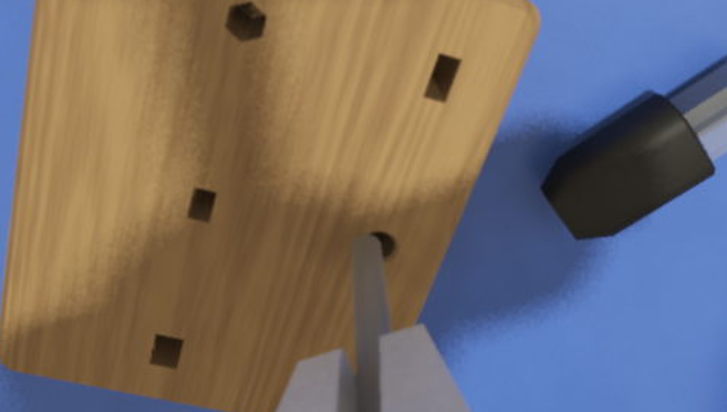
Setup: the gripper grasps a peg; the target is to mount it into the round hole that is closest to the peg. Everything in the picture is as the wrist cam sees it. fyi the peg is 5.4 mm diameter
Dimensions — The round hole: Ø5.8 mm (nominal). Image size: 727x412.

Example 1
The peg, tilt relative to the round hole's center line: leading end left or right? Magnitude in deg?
0°
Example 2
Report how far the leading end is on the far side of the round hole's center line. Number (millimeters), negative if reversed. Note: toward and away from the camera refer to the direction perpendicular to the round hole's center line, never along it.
-0.6
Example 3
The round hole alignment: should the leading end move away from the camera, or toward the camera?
Away
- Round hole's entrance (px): (378, 247)
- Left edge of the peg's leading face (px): (350, 248)
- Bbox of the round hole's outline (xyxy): [362, 234, 395, 261]
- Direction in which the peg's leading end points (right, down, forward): [-0.04, -0.43, 0.90]
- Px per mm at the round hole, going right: 5.7
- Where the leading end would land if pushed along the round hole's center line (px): (365, 246)
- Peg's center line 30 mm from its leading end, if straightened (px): (375, 367)
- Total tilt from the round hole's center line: 0°
